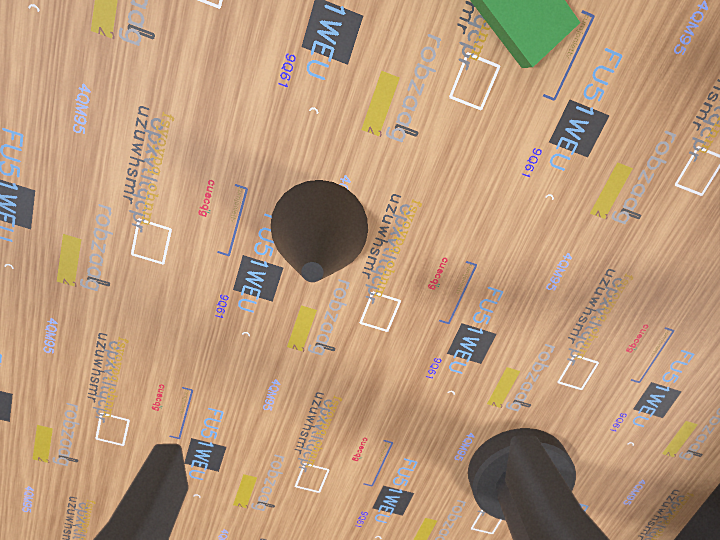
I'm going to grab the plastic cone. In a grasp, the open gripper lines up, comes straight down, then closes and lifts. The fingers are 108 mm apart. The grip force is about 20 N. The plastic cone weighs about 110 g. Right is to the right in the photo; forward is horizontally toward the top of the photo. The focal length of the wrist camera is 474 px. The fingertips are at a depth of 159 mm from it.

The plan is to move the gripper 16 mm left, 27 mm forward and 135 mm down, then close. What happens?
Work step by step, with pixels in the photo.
Open fingertips: (222, 254) and (410, 252)
Their height above the table: 67 mm
Way in: clear.
The fingers overlap it by 17 mm from their tips.
Width at the pads: 23 mm
Once gripped, the pads press on it about 20° from head-on.
Weight: about 110 g
Center of mass: (317, 239), 3 mm horizontally from the middle of where it's gripped
The pads can hold that.
Answer: It's held firmly, and lifts cleanly.
